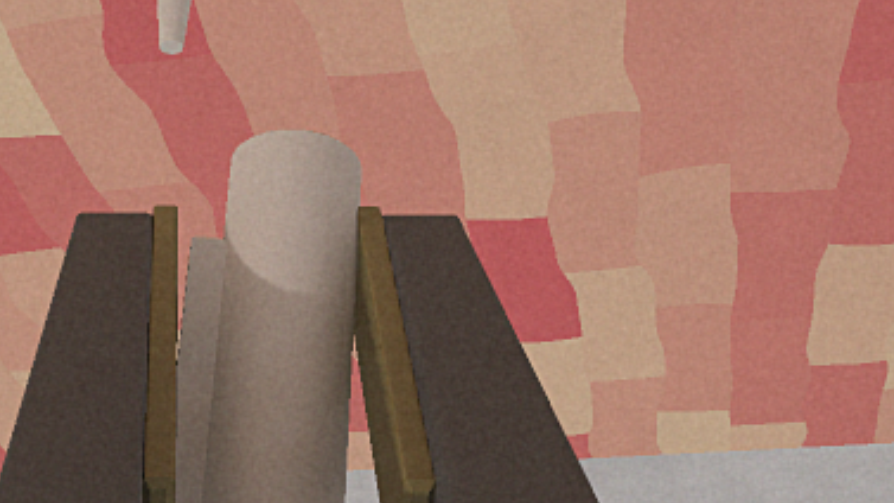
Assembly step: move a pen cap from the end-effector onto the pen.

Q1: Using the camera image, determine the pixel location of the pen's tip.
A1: (171, 47)

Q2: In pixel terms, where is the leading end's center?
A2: (296, 163)

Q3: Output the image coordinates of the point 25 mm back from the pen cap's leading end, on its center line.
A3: (272, 484)

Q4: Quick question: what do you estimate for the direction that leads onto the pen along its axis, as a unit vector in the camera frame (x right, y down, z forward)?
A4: [0.06, -0.86, 0.50]

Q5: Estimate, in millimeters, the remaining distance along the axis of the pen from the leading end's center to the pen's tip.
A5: 10.8 mm

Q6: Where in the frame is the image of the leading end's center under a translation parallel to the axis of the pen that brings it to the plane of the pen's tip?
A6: (298, 43)

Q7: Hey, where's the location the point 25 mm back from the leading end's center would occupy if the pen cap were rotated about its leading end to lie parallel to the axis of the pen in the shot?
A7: (291, 489)

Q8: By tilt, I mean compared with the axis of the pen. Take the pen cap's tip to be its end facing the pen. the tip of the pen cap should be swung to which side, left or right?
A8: left

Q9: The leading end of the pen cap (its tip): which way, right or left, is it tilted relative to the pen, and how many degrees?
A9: Right, 3°

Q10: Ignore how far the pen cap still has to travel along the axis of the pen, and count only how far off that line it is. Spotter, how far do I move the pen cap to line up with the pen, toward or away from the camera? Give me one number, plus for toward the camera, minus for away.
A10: -1.0 mm

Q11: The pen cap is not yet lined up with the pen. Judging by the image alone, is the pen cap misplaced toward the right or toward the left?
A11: Toward the right

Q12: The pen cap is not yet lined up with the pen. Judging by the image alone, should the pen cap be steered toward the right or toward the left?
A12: Toward the left
